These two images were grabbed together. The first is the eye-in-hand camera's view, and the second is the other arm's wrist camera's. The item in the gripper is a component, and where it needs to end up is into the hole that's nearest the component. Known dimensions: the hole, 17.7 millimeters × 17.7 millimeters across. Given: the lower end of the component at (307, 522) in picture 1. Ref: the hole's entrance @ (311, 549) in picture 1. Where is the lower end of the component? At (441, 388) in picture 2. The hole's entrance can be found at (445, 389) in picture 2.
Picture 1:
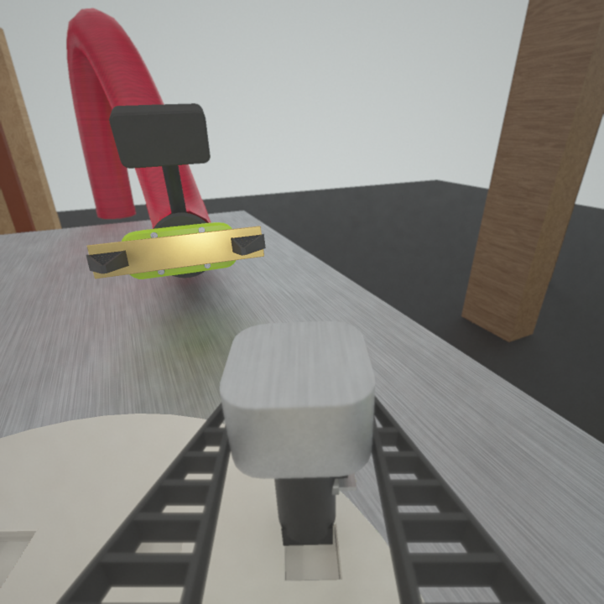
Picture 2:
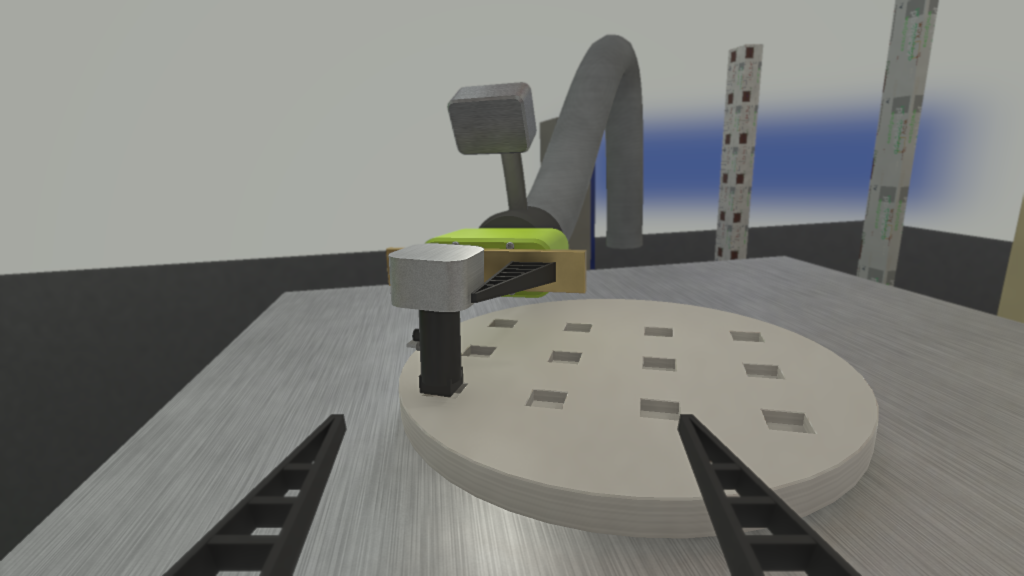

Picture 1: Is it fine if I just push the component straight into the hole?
No. Tilt the component's tail end 3° right, pivoting on its tip. Move the component 1.5 mm right and 7.0 mm to the near side. Then slide it straight in.
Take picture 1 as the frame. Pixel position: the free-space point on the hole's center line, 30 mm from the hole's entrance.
(312, 490)
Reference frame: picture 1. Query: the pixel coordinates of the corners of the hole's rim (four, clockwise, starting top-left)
(286, 524), (335, 523), (340, 578), (285, 579)
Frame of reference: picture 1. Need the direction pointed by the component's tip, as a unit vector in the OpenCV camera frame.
[0.05, 0.90, 0.44]
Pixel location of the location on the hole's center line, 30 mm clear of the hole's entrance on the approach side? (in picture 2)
(441, 334)
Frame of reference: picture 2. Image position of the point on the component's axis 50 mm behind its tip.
(438, 292)
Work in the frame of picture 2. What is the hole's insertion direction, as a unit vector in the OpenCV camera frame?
[0.04, 0.97, 0.26]
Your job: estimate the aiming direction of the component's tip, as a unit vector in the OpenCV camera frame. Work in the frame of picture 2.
[-0.01, 0.96, 0.26]
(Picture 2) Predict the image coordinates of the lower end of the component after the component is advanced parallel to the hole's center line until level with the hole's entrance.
(442, 395)
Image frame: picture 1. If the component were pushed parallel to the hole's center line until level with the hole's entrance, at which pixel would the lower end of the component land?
(307, 529)
